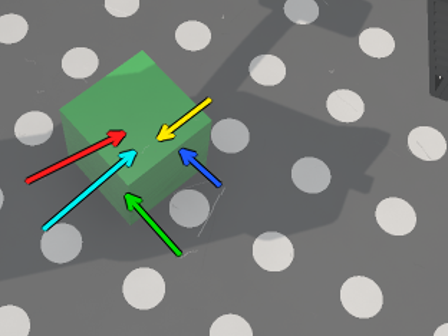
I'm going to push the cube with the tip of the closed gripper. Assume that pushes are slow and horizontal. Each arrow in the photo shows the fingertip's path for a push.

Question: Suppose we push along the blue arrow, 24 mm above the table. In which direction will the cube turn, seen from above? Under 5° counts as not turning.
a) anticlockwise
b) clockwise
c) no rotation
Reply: a
